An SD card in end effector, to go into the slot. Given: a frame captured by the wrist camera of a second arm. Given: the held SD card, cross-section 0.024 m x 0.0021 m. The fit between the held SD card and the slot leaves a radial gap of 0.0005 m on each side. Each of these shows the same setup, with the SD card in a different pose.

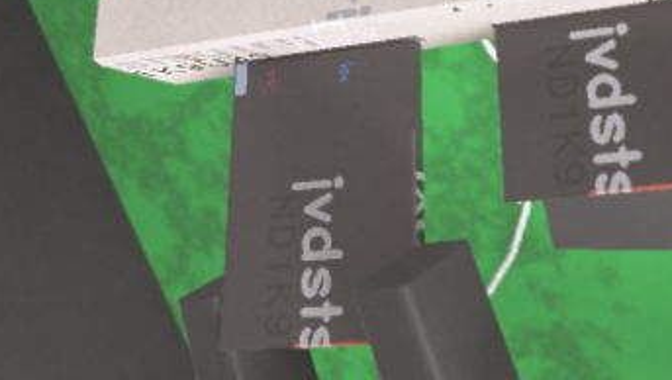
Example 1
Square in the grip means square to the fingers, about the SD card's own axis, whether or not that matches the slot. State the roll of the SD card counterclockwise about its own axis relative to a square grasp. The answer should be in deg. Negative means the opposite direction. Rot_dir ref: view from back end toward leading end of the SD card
-20
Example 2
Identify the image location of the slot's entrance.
(326, 51)

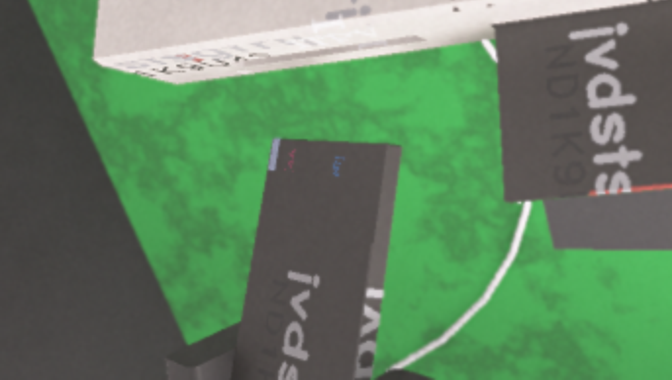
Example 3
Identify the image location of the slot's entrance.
(326, 51)

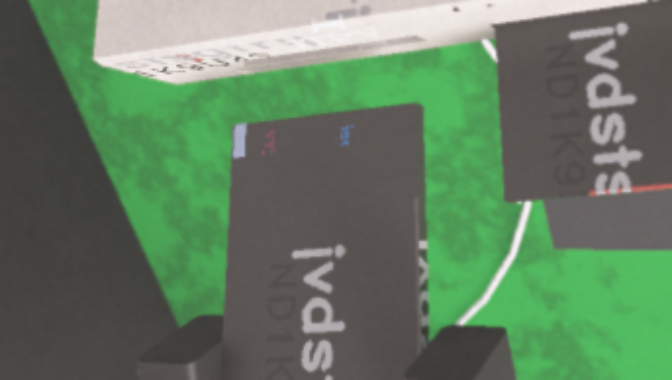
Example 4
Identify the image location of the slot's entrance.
(326, 51)

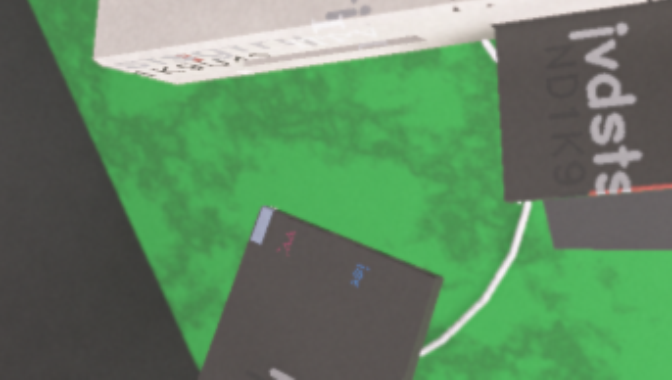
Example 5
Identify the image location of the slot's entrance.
(326, 51)

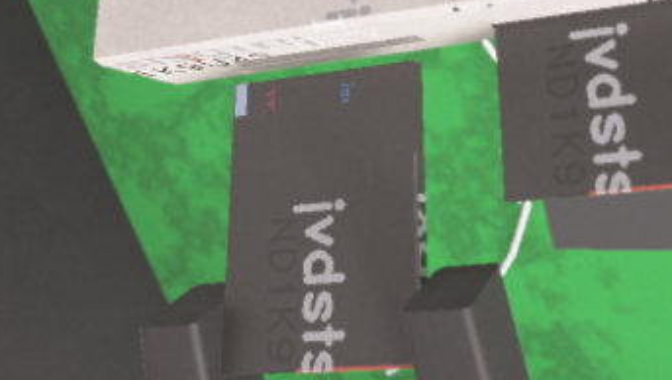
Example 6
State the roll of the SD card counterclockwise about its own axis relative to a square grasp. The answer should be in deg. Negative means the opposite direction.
0
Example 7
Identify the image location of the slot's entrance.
(326, 51)

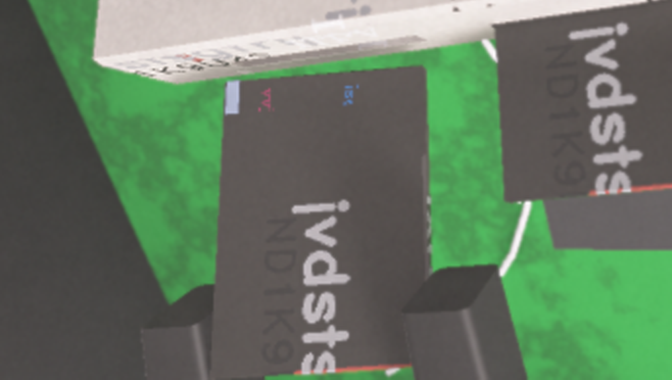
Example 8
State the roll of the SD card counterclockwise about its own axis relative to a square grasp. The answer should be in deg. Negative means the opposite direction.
-13
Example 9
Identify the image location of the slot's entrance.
(326, 51)

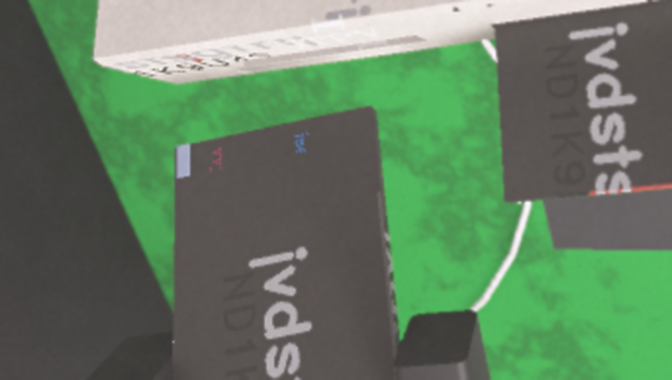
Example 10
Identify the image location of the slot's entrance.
(326, 51)

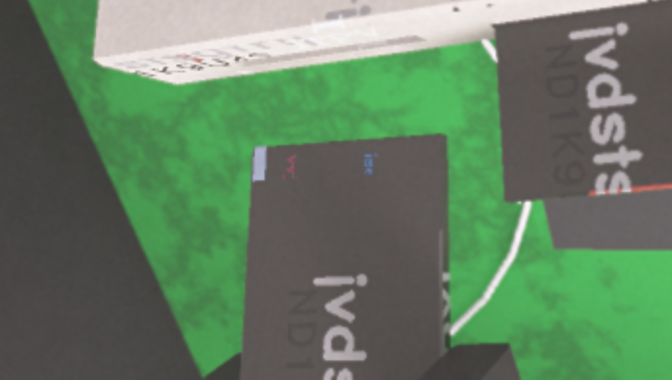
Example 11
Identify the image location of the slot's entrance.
(326, 51)
